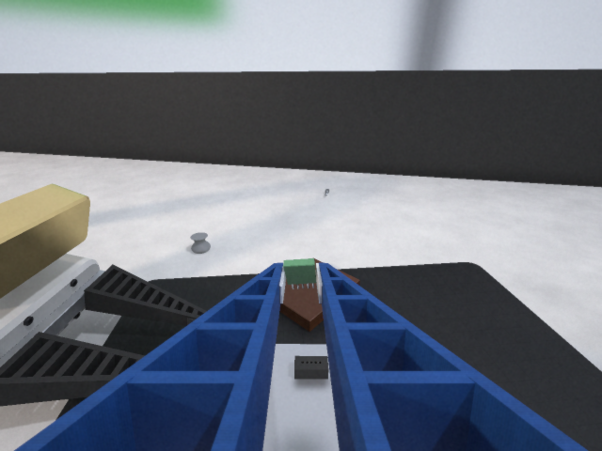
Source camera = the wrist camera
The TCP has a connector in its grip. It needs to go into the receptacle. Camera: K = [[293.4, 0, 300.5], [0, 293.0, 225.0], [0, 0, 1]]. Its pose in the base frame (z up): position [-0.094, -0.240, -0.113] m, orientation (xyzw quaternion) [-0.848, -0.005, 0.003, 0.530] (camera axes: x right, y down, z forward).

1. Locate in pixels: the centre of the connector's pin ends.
(303, 287)

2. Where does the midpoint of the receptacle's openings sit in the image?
(311, 362)

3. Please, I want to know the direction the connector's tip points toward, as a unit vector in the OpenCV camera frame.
[0.09, 0.63, 0.77]

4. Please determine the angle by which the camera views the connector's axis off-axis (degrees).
27

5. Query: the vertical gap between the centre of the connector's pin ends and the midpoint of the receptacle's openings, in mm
53.9

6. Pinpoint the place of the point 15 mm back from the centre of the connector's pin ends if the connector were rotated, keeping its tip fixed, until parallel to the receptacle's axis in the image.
(303, 262)

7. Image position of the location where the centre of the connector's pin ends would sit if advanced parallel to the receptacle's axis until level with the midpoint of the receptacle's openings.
(302, 362)

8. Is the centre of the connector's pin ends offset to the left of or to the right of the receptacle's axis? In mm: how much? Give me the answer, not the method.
4.9 mm left

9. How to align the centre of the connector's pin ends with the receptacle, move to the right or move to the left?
right

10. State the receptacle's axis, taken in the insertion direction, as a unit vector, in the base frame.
[0.00, 0.00, -1.00]

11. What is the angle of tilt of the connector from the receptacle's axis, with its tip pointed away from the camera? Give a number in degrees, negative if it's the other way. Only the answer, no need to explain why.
+25

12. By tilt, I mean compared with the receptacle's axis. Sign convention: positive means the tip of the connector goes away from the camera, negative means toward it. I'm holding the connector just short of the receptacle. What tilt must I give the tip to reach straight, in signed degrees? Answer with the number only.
-25

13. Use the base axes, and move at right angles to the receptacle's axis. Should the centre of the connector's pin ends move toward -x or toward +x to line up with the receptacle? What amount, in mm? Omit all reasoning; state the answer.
4.9 mm +x

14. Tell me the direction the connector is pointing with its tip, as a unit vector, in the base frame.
[0.08, 0.42, -0.90]

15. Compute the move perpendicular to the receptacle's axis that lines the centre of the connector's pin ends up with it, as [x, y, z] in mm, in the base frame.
[4.9, 0.0, 0.0]
